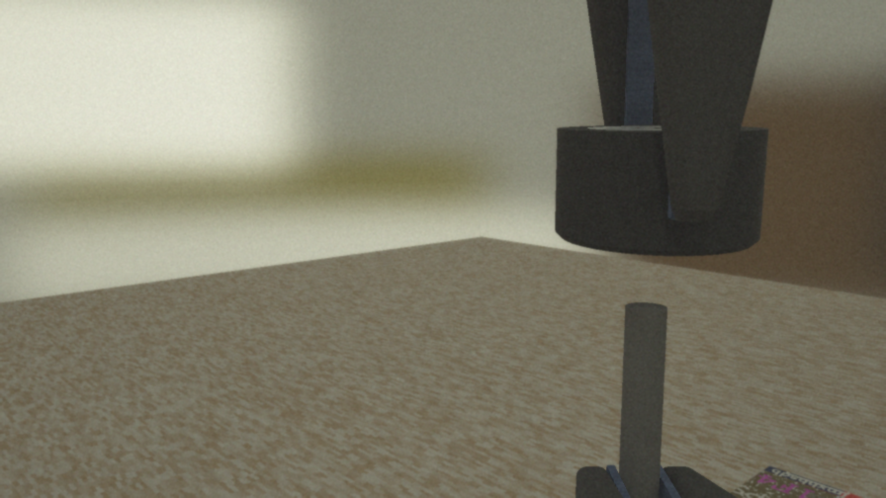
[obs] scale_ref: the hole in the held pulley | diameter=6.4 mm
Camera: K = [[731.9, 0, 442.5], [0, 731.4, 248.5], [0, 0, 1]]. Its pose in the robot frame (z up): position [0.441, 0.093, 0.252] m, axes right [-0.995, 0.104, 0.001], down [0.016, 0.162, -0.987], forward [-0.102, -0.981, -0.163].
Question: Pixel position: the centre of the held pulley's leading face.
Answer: (653, 237)
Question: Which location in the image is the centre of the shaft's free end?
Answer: (646, 306)
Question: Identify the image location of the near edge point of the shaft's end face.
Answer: (646, 311)
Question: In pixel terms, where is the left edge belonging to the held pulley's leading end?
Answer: (555, 233)
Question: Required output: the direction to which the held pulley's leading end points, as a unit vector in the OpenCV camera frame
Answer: [0.01, 0.98, 0.19]
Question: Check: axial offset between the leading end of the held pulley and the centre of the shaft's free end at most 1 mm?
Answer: no
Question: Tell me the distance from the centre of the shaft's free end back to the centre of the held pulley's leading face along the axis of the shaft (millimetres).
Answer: 9.5 mm
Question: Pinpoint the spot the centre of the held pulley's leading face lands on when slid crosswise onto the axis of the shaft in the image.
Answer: (649, 238)
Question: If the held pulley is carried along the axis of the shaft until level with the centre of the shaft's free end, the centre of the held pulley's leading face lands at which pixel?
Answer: (650, 305)
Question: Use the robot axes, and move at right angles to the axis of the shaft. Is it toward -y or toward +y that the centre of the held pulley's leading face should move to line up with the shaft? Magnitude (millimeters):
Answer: +y, 1.0 mm
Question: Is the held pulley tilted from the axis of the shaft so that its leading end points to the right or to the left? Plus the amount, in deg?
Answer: 0°
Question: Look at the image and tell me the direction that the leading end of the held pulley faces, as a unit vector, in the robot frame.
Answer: [-0.01, -0.03, -1.00]
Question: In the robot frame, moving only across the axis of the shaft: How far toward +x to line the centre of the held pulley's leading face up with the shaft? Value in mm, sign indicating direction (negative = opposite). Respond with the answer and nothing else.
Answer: +1.0
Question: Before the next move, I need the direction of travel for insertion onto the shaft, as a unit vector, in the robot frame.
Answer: [0.00, 0.01, -1.00]
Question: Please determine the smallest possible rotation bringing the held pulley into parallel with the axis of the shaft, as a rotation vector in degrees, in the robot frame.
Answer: [3, -1, 0]
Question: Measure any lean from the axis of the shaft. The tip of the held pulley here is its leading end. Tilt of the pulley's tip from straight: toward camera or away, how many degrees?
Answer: Away, 3°
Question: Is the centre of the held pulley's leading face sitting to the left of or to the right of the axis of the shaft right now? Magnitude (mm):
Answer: right, 0.6 mm
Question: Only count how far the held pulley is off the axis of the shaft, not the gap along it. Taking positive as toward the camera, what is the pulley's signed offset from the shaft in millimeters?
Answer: -1.3 mm
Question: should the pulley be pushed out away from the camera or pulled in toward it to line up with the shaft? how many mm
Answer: pulled in toward the camera, 1.3 mm
